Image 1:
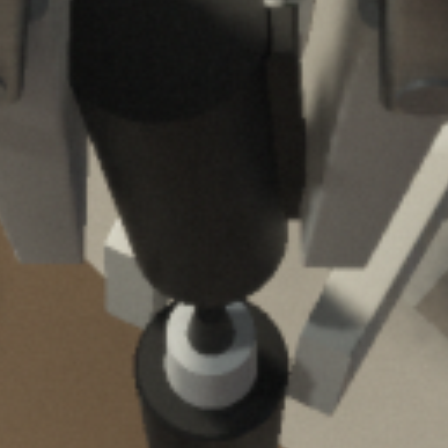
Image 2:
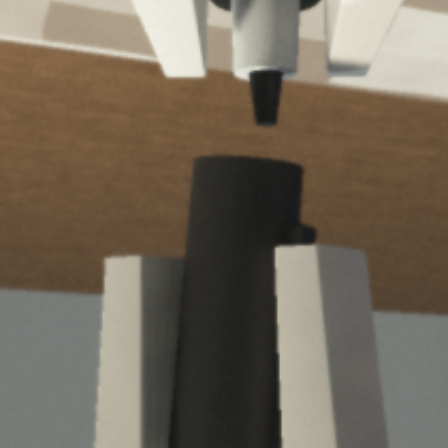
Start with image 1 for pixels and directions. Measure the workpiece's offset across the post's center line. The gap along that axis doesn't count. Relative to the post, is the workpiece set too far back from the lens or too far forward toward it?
Too far back from the lens, 6 mm.
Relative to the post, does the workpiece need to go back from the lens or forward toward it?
Forward toward the lens, 6 mm.
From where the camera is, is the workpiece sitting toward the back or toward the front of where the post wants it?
back
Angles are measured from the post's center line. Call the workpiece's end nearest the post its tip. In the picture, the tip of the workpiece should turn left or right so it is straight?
left
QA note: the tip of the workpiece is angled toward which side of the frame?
Right
